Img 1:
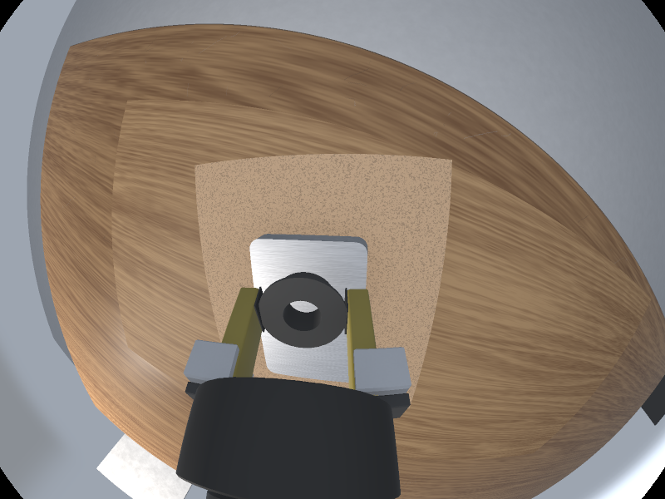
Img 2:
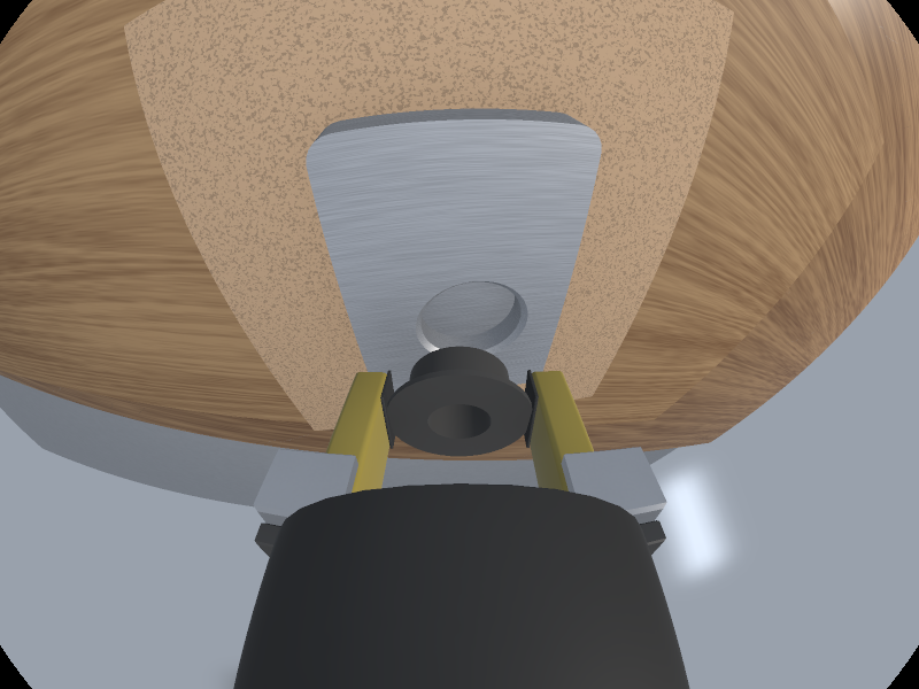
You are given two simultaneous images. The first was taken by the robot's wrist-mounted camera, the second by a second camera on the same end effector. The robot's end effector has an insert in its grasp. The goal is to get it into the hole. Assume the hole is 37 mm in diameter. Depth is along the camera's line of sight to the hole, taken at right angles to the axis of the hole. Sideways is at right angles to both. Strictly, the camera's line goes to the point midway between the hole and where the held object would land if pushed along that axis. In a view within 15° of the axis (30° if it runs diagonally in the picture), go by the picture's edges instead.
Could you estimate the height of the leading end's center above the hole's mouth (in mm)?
15.0 mm
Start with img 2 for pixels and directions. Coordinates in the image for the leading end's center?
(459, 381)
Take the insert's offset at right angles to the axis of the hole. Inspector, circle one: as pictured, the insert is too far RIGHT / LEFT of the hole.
Left
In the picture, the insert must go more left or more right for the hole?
More right
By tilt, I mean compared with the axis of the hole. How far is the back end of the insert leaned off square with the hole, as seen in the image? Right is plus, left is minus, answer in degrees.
-7°
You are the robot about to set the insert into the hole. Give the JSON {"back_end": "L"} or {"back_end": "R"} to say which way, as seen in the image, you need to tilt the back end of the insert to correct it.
{"back_end": "R"}
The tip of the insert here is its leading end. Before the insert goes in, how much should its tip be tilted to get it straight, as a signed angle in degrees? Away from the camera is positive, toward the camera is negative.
-7°
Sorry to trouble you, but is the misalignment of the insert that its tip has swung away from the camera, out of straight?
Yes
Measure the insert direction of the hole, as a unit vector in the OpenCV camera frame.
[-0.14, -0.76, 0.63]
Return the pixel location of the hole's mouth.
(472, 325)
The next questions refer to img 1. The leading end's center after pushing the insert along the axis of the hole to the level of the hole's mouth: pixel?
(310, 287)
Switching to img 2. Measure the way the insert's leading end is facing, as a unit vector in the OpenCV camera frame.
[0.00, -0.69, 0.72]
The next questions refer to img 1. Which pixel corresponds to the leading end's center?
(305, 298)
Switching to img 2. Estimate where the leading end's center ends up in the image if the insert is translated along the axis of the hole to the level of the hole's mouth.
(453, 349)
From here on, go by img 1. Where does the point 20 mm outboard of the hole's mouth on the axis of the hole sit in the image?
(292, 319)
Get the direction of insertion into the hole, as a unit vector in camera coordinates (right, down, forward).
[0.14, -0.28, 0.95]
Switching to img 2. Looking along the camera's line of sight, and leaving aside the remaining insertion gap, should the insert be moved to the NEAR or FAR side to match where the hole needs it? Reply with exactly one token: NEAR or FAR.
NEAR
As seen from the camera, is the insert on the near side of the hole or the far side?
far
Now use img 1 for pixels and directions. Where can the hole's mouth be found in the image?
(301, 303)
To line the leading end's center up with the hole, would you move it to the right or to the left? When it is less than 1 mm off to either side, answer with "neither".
neither
